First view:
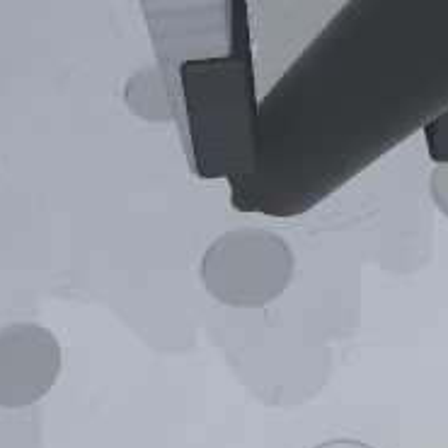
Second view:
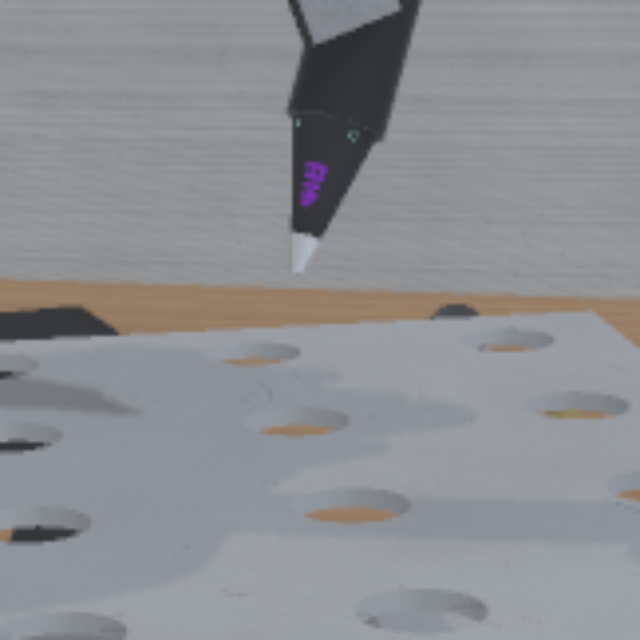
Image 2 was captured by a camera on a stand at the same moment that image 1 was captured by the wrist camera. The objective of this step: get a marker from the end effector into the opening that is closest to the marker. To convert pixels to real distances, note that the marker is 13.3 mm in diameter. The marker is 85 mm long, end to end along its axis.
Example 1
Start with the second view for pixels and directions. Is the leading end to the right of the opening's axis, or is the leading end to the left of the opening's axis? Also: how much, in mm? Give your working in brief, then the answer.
Leading end at (296, 272), opening at (297, 421)
Gap along the axis ≈ 19.7 mm
Pushed straight in, it lands at (296, 421)
Its miss has a component of 0.5 px to the left
Scale that way ≈ 7.45 px/mm
Offset = 0.5 / 7.45 = 0.1 mm
Final answer: Left, 0.1 mm
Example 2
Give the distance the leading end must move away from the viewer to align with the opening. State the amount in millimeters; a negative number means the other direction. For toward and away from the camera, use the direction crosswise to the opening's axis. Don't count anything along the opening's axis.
0.0
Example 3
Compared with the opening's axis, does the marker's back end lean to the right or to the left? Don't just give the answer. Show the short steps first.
Leading end at (296, 272)
20 mm back along its center line: (336, 119)
If it were straight, that would be at (295, 113)
The difference has a component of 41.8 px to the right
At about 7.8 px/mm, that's 41.8 / 7.8 = 5.4 mm
Its back end leans asin(5.4 / 20) = 16° that way, so its leading end points to the left
Final answer: Right
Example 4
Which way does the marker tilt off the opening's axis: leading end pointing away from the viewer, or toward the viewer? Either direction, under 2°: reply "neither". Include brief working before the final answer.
If it were straight, the marker would be seen about 78° from end-on
It's seen about 96° from end-on
Its back end leans 96 - 78 = 18° away from the viewer, so its leading end points toward the viewer
Final answer: Toward
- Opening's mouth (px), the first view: (247, 266)
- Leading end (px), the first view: (235, 207)
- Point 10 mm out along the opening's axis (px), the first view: (241, 238)
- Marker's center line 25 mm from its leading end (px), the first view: (294, 150)
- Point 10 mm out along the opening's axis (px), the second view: (296, 346)
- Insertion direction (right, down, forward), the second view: [0.02, 0.89, 0.45]
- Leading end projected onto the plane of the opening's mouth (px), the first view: (247, 266)
